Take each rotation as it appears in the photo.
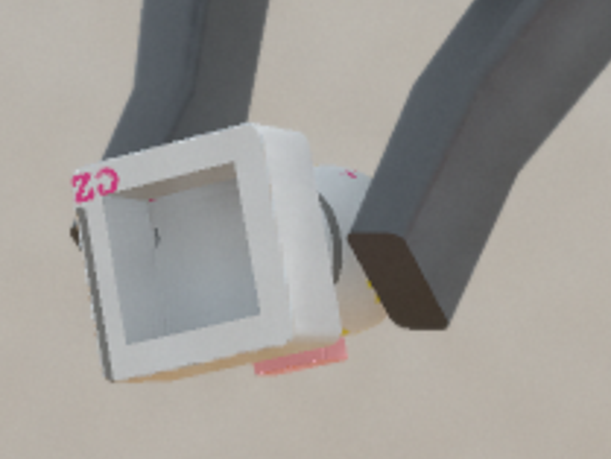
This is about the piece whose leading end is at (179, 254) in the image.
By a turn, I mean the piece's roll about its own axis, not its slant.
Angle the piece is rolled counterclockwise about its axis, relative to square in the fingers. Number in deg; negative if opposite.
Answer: 13
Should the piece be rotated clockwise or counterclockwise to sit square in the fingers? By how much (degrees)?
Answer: clockwise, 13°
